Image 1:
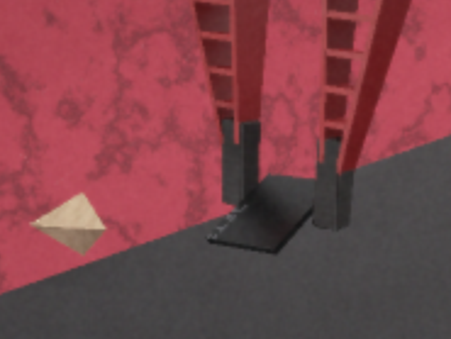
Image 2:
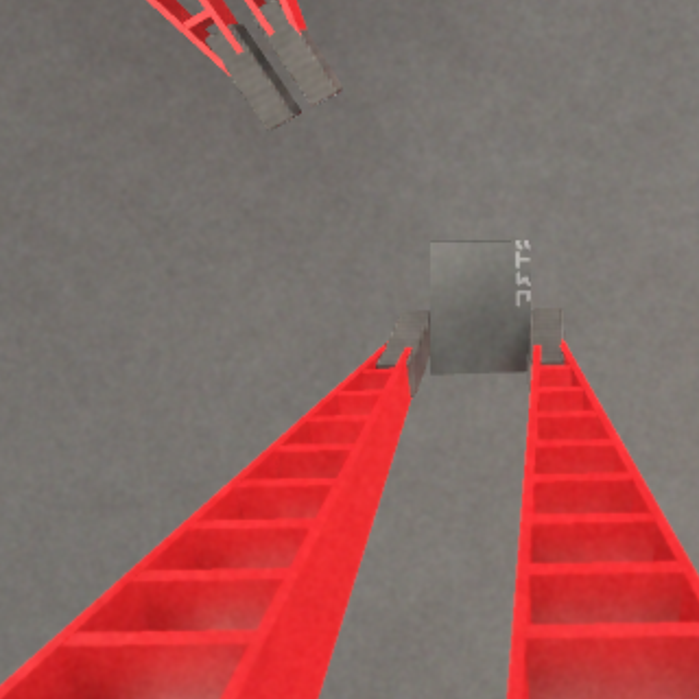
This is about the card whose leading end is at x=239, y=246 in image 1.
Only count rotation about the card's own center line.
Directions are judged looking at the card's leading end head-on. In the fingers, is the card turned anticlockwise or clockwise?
anticlockwise
